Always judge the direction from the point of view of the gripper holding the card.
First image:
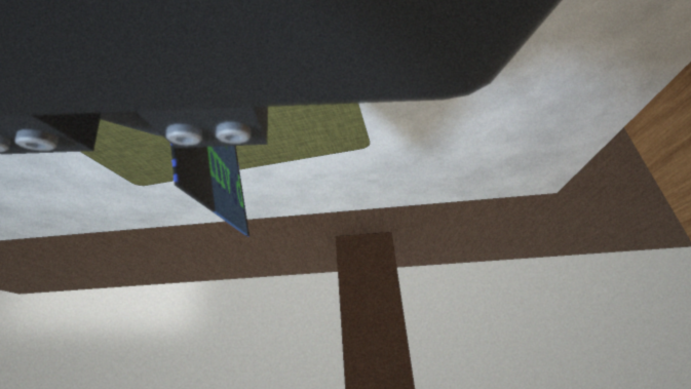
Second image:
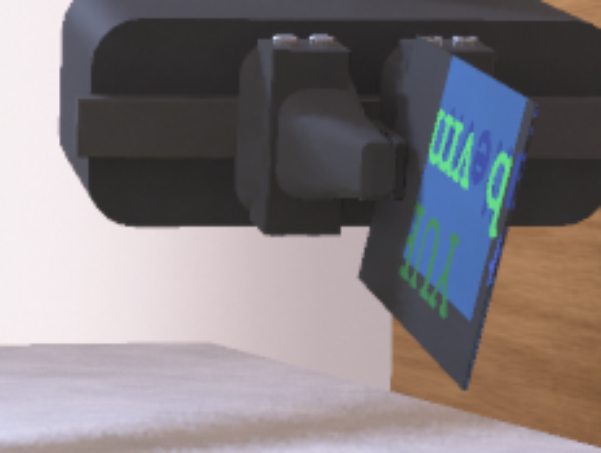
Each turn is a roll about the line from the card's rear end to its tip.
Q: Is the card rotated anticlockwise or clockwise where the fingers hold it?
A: Anticlockwise
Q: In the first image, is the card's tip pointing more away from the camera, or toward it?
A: Away
